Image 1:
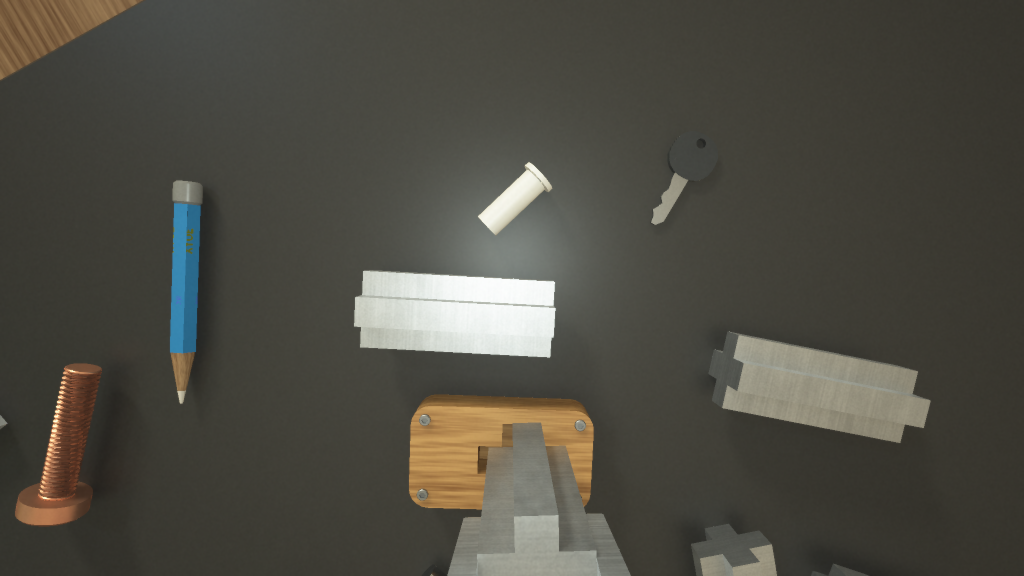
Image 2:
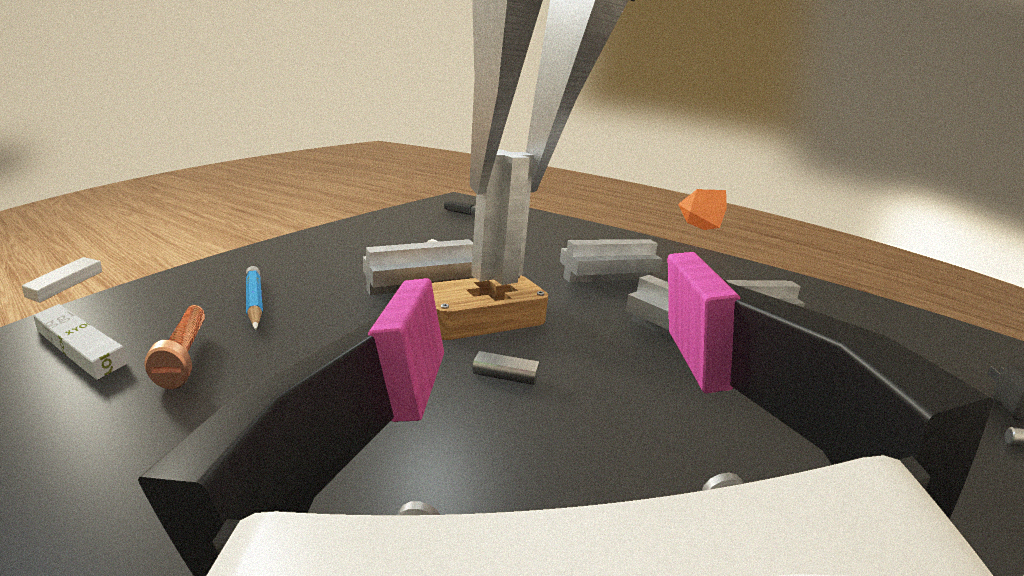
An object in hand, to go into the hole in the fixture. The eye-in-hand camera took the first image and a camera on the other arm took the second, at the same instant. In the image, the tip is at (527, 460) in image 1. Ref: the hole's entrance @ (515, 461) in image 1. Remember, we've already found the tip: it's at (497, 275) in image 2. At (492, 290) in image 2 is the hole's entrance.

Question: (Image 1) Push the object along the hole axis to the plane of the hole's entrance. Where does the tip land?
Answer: (526, 453)

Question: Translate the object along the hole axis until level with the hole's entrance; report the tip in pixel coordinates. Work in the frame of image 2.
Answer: (496, 287)

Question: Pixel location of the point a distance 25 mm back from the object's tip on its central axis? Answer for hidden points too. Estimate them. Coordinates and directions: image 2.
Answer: (500, 234)

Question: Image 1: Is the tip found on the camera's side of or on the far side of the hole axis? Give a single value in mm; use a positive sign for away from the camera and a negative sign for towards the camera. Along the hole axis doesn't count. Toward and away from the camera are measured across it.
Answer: -2.9

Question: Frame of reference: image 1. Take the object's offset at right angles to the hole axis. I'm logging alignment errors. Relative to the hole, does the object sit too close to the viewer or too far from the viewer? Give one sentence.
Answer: It sits too close to the viewer.

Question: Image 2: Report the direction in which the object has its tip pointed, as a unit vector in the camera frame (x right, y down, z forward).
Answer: [-0.09, 0.93, 0.37]

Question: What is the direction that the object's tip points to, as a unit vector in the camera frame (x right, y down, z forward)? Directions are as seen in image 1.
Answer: [-0.02, -0.06, 1.00]

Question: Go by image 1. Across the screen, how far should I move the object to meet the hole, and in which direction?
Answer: 4.7 mm to the left

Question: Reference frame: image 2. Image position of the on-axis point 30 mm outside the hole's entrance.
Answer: (495, 241)

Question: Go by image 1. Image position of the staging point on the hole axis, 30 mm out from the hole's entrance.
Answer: (516, 495)

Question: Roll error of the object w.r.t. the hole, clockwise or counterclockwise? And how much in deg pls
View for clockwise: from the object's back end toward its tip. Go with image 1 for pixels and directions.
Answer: 4° counterclockwise

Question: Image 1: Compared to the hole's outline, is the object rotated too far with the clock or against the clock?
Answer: against

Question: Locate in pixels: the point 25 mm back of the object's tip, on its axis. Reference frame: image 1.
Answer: (529, 489)
